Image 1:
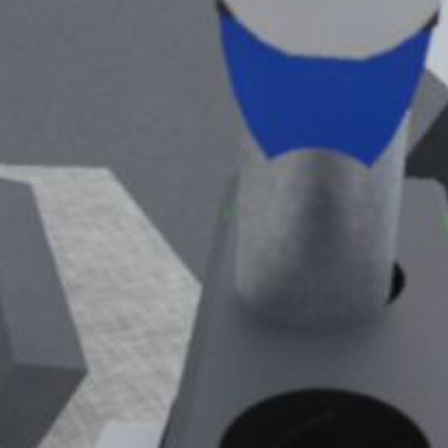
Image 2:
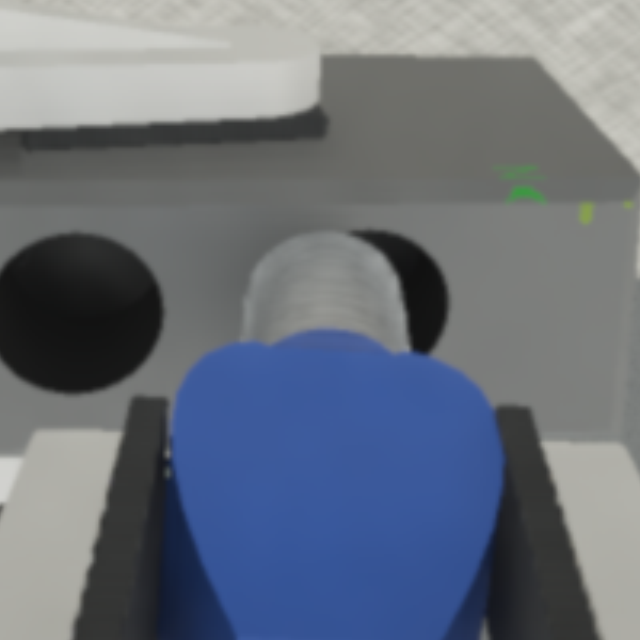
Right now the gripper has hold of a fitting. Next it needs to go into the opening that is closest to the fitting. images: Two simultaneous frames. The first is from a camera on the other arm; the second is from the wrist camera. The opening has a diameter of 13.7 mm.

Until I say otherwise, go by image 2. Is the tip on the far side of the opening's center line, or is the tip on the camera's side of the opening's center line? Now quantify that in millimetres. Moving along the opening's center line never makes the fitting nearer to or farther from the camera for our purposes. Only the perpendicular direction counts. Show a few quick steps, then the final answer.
Image 2: tip at [323, 301], opening at [365, 309]
Image 1: tip at [313, 288], opening at [325, 274]
Let g be the gap along the axis, d the offset away from image 2's camera, and s the offset to the right in image 2
s ≈ -3.1 mm
In image 2 it looks -1.5 mm out along the axis: 0.45 g + 0.89 d + 0.03 s = -1.5
In image 1 it looks -1.2 mm out along the axis: 0.87 g + 0.14 d + 0.47 s = -1.2
Solving: g = 0.6 mm, d = -1.9 mm
So: camera's side, 1.9 mm
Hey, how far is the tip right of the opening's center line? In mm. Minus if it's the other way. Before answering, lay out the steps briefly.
Tip at [323, 301], opening at [365, 309]
Gap along the axis ≈ 0.6 mm
Pushed straight in, it lands at [322, 298]
Its miss has a component of 39.1 px left
Scale that way ≈ 12.53 px/mm
Offset = 39.1 / 12.53 = 3.1 mm
So: -3.1
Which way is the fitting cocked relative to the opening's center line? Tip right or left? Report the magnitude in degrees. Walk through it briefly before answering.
Tip at [323, 301]
30 mm back along its center line: [328, 530]
If it were straight, that would be at [372, 524]
The difference has a component of 44.9 px left
At about 17.23 px/mm, that's 44.9 / 17.23 = 2.6 mm
Its tail end leans asin(2.6 / 30) = 5° that way, so its tip points right
So: right, 5°
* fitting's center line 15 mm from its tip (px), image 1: [324, 122]
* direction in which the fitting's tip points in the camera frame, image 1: [-0.08, 0.88, 0.46]
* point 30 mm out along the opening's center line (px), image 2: [429, 531]
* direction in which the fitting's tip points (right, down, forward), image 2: [-0.06, -0.23, 0.97]
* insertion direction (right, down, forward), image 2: [-0.14, -0.23, 0.96]
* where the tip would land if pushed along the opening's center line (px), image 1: [313, 295]
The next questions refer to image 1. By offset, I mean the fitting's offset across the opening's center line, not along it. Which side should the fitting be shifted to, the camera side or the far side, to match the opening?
The far side, 3.5 mm.
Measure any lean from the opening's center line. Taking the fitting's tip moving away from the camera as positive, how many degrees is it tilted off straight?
5°
